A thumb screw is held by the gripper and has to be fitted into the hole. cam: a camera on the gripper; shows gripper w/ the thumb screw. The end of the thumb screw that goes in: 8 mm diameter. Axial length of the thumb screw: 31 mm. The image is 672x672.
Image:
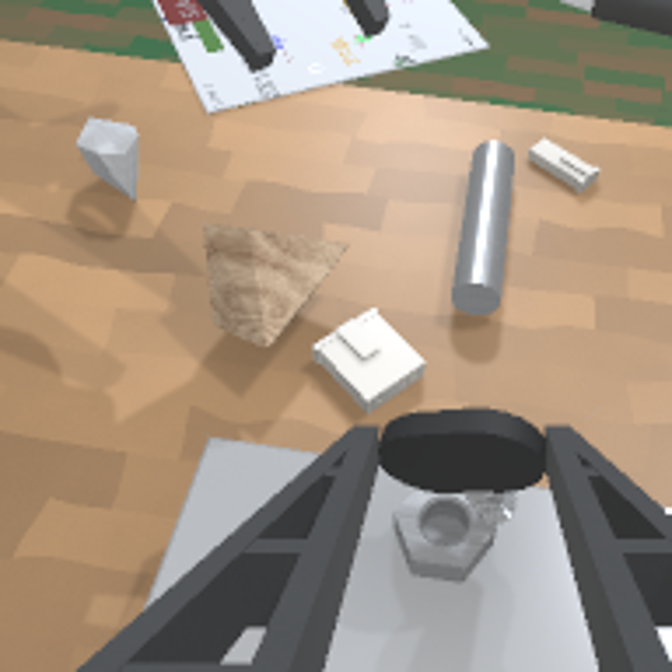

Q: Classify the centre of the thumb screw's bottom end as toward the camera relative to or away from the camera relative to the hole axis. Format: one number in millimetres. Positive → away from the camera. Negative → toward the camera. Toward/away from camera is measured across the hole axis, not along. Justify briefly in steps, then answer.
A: Tip at x=497, y=506, hole at x=445, y=520
Gap along the axis ≈ 1.6 mm
Pushed straight in, it lands at x=496, y=510
Its miss has a component of 20.8 px away from the camera
Scale that way ≈ 4.86 px/mm
Offset = 20.8 / 4.86 = 4.3 mm
Answer: 4.3
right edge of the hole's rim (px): x=469, y=525
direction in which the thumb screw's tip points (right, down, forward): [0.34, 0.63, 0.70]
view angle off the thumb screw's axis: 32°
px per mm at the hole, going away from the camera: 4.9
